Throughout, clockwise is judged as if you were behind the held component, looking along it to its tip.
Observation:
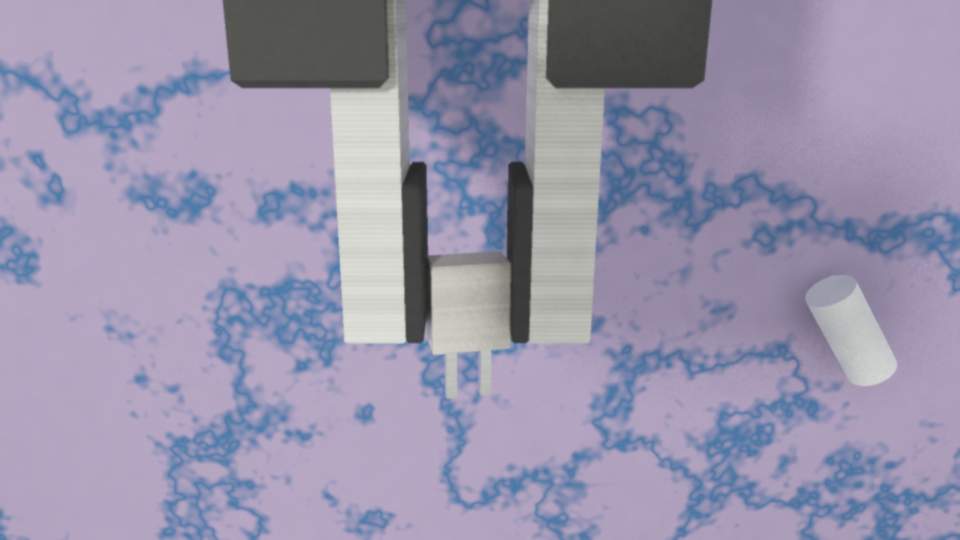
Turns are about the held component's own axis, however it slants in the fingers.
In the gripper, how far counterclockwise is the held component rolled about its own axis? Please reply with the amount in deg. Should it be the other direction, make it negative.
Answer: +11
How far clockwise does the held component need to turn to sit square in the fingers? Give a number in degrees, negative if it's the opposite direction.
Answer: +11
